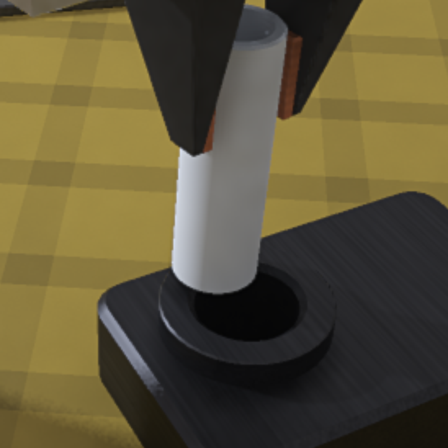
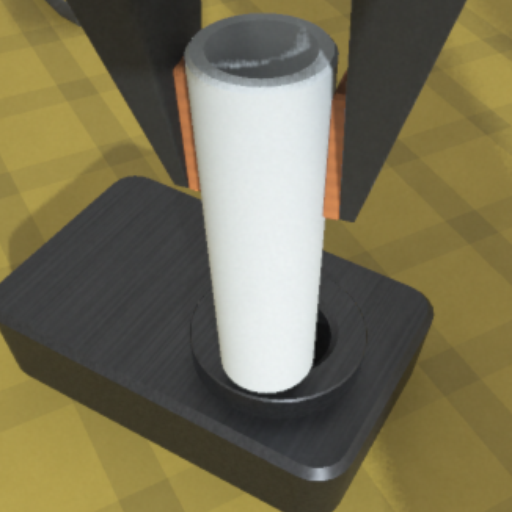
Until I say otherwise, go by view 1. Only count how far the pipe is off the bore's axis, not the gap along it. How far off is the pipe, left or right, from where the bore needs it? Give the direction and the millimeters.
8 mm left
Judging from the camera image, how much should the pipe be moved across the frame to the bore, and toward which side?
8 mm toward the right
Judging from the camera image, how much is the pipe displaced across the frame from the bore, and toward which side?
8 mm toward the left
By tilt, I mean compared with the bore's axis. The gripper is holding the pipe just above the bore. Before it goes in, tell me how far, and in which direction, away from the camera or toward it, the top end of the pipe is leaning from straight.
2 degrees, away from the camera
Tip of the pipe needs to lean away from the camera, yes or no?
Yes
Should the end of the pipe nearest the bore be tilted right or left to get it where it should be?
right
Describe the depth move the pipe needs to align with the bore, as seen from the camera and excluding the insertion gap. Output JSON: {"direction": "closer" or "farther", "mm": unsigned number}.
{"direction": "closer", "mm": 7}
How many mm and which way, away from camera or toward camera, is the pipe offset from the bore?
7 mm away from the camera.
